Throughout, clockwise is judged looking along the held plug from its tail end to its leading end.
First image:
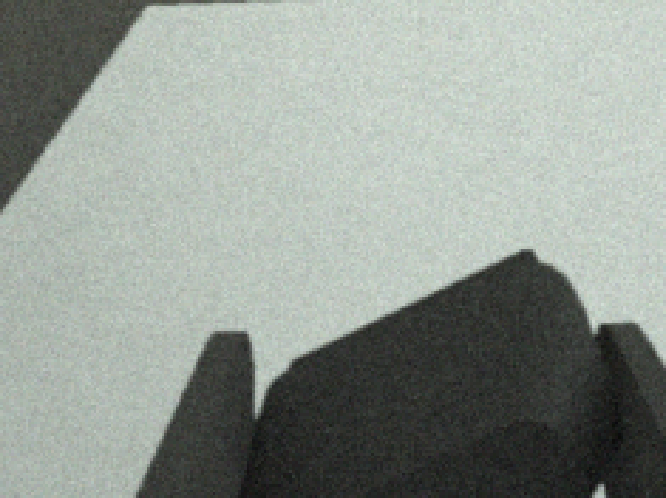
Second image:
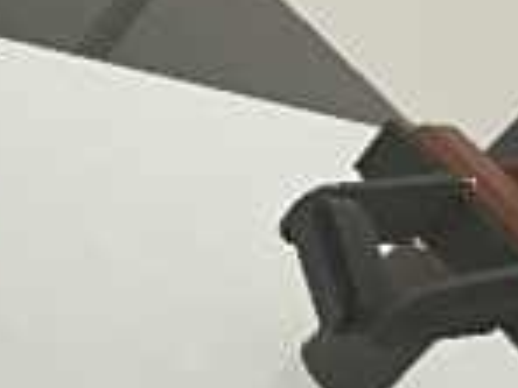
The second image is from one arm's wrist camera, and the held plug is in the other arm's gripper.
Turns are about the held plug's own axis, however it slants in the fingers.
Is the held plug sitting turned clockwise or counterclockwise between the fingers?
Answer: counterclockwise
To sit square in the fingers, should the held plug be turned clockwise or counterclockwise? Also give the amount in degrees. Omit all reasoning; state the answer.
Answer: 25.0 deg clockwise
